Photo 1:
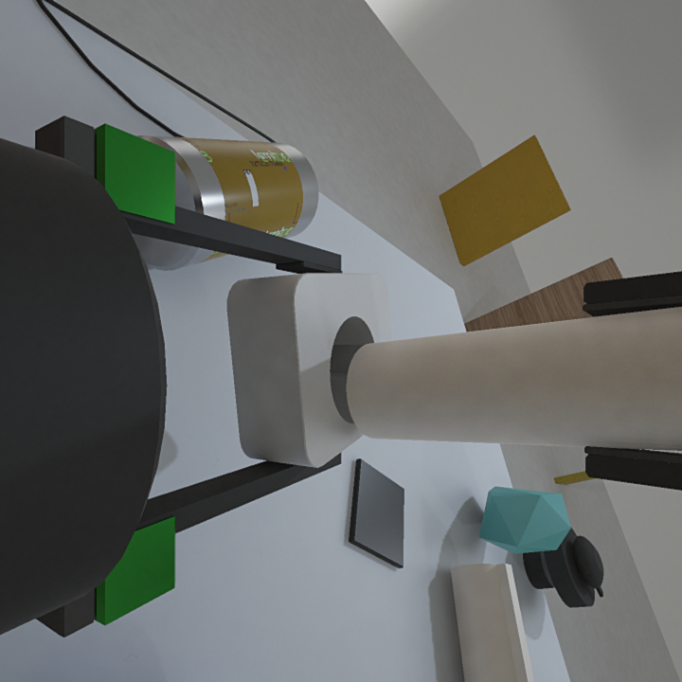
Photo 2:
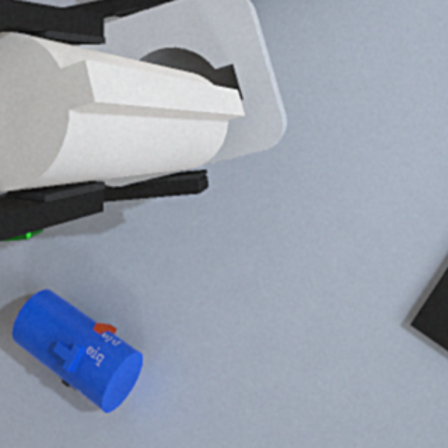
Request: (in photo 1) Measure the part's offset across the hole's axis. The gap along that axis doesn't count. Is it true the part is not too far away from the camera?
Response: No

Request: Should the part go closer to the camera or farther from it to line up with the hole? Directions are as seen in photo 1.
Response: Closer

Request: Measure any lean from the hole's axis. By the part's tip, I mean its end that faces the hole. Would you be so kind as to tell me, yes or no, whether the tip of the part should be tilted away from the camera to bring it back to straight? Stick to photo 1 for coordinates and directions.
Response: No

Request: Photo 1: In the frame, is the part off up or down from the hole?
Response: down

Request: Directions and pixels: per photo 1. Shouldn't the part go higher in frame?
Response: Yes

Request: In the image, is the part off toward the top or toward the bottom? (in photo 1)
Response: Bottom

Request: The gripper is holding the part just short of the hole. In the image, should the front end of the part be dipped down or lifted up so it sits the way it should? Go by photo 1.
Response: up
